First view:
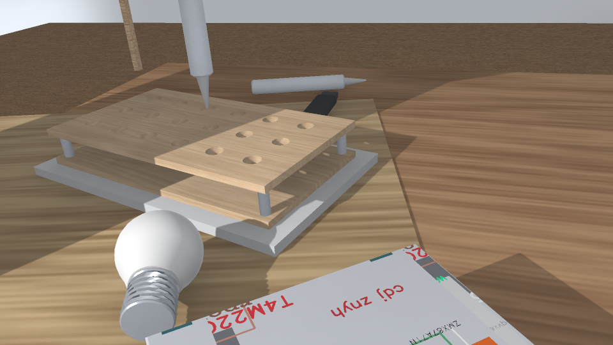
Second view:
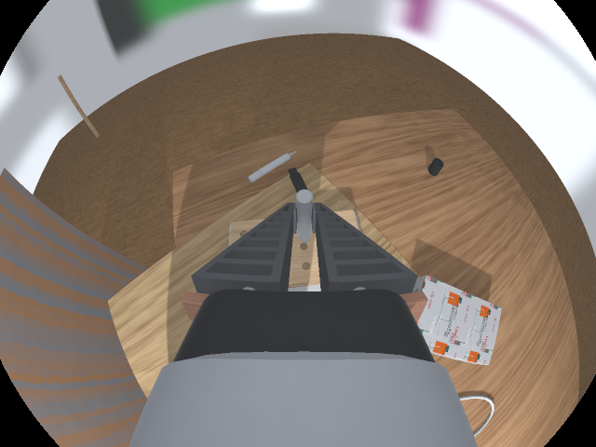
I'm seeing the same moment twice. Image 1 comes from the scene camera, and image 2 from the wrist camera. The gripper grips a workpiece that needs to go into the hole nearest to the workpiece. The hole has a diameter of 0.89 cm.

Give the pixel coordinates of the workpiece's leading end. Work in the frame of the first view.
x=207, y=107

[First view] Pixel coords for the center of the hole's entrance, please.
x=210, y=127

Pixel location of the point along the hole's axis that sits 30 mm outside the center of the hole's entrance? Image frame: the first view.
x=202, y=72

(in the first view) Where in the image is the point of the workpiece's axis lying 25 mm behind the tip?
x=199, y=60

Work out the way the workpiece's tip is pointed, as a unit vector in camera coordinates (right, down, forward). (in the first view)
[0.06, 0.89, 0.46]

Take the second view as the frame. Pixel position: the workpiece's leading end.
x=304, y=243

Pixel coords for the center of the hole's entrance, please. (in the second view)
x=303, y=246

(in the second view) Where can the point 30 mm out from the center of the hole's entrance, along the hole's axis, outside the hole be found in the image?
x=303, y=236

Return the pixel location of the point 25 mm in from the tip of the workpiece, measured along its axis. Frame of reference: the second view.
x=304, y=234

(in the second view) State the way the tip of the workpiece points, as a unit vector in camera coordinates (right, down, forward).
[0.01, 0.46, 0.89]

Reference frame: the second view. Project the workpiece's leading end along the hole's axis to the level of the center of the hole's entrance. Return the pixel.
x=304, y=247

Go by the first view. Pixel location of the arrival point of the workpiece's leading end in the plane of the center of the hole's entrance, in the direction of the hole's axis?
x=210, y=128

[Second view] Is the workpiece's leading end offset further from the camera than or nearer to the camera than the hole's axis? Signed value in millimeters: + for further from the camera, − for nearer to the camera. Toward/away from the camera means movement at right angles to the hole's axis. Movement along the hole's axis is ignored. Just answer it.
-0.8

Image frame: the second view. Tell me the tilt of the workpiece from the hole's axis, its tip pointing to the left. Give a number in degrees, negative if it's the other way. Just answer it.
0
